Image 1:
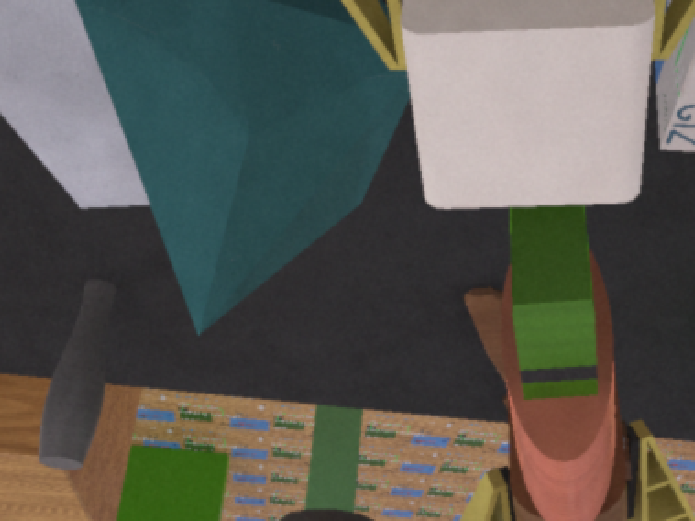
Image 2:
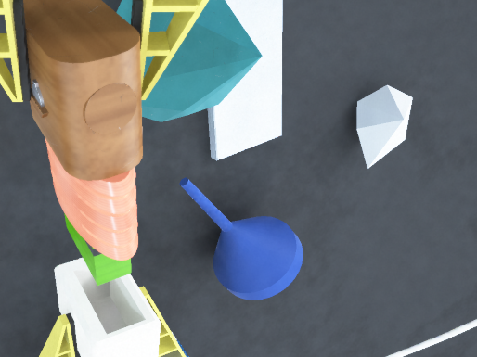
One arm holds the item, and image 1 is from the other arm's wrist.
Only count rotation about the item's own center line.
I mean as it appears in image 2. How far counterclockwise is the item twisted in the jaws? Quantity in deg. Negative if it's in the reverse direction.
21
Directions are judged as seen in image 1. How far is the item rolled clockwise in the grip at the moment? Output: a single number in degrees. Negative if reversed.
21
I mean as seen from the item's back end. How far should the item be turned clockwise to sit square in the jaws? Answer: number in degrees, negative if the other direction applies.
21
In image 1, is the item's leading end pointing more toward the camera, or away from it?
toward
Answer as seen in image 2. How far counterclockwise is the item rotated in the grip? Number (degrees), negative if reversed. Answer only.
21
